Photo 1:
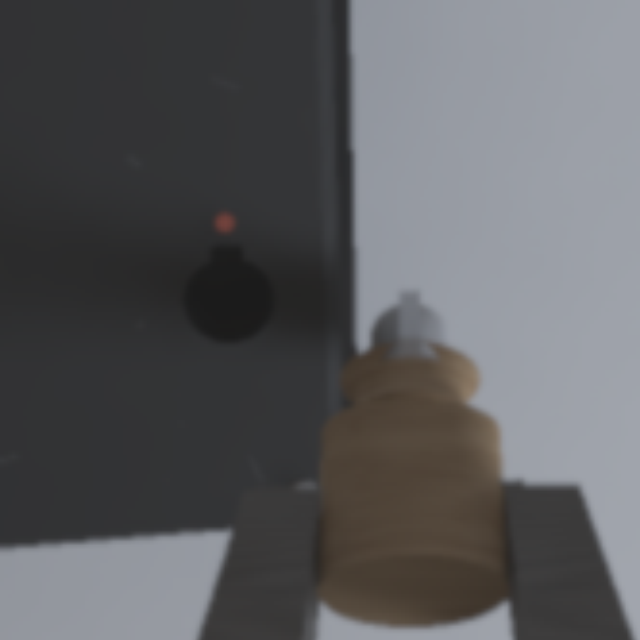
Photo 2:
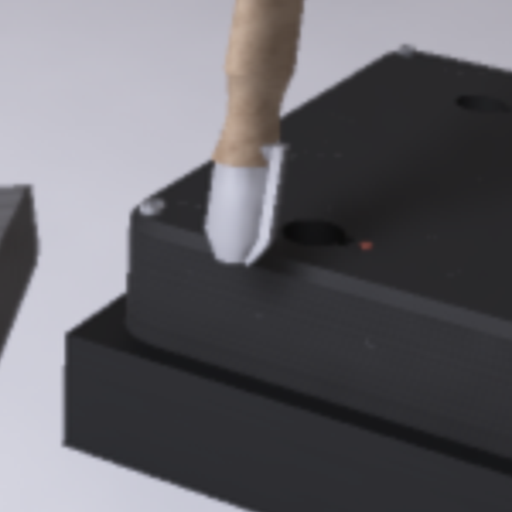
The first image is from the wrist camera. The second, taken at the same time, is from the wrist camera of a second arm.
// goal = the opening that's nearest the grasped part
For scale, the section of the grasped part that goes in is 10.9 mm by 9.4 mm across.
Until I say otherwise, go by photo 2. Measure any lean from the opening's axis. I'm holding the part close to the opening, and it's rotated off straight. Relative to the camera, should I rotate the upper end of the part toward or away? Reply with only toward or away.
toward
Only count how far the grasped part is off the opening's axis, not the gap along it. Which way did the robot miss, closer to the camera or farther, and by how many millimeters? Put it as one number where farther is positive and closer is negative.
-17 mm
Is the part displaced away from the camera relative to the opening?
No
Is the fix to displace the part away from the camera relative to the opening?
Yes
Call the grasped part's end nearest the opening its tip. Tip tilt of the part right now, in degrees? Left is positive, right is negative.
+4.6°
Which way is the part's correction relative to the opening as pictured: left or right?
Right
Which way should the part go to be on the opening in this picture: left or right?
right
